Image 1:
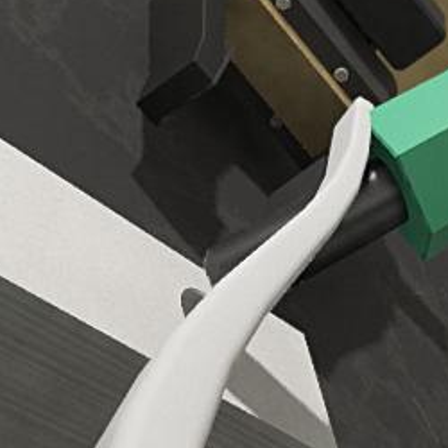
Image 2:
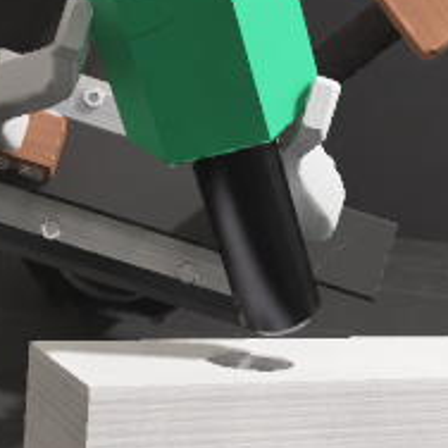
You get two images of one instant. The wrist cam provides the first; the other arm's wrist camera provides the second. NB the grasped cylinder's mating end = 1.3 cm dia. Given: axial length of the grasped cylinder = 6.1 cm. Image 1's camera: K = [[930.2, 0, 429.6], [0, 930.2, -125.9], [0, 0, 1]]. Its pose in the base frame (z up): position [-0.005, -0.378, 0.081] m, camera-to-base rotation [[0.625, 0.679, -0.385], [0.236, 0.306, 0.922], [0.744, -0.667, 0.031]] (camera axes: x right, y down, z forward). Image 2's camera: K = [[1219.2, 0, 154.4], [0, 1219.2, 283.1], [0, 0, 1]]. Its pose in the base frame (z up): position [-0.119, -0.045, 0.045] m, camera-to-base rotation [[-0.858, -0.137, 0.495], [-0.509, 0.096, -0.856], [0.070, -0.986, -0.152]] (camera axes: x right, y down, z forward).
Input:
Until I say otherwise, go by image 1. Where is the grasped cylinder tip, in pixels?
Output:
[213, 289]
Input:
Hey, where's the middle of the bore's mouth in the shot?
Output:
[209, 322]
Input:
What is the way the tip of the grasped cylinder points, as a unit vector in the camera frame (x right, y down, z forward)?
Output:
[-0.85, 0.35, -0.40]
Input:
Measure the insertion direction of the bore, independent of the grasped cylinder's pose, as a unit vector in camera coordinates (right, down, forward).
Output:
[-0.74, 0.67, -0.03]
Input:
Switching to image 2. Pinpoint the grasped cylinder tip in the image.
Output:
[283, 319]
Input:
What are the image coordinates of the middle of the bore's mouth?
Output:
[248, 360]
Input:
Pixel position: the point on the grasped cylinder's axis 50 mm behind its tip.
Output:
[195, 23]
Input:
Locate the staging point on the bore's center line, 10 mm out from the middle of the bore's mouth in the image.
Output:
[254, 297]
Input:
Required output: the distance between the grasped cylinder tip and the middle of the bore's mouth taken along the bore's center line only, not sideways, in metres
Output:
0.0062 m
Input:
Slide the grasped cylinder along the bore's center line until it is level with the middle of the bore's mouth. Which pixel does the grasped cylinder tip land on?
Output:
[279, 358]
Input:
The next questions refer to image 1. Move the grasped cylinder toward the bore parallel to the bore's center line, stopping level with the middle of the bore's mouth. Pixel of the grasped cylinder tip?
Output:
[185, 313]
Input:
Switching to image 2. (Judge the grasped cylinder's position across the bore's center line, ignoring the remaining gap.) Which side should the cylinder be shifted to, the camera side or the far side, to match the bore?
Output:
The camera side, 4.2 mm.
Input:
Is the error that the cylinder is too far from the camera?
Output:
Yes
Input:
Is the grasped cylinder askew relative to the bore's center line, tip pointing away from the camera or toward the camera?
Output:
Away
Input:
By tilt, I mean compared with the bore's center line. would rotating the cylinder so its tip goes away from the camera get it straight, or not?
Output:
no
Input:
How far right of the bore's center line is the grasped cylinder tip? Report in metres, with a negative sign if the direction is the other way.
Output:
0.0048
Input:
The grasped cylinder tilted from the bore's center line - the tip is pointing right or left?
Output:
Right
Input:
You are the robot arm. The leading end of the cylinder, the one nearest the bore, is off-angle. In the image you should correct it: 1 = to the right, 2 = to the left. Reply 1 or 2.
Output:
2
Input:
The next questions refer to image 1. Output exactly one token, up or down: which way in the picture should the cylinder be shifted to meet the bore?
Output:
down
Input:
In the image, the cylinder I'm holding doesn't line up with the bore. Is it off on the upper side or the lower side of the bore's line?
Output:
upper
